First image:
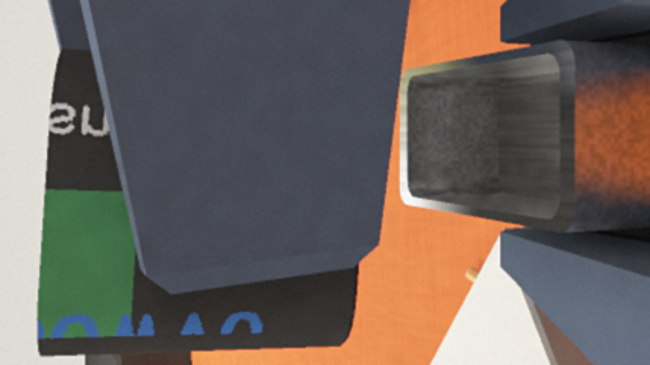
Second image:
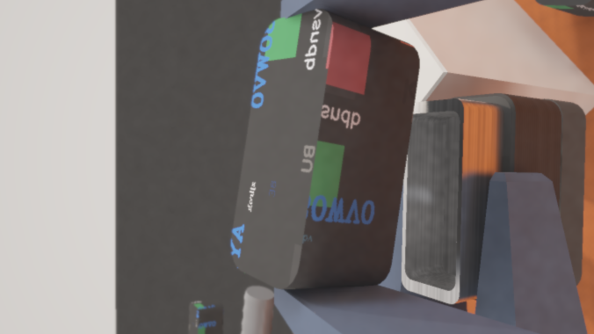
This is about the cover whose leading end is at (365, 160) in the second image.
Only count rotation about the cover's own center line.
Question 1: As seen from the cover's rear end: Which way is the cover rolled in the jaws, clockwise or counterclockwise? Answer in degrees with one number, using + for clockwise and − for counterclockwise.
+3
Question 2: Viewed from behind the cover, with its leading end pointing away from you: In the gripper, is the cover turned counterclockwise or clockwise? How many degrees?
clockwise, 3°
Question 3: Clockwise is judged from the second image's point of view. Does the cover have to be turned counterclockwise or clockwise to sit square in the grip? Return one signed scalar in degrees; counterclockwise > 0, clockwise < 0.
+3
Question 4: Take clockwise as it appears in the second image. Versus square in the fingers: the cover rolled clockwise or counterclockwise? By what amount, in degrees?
clockwise, 3°
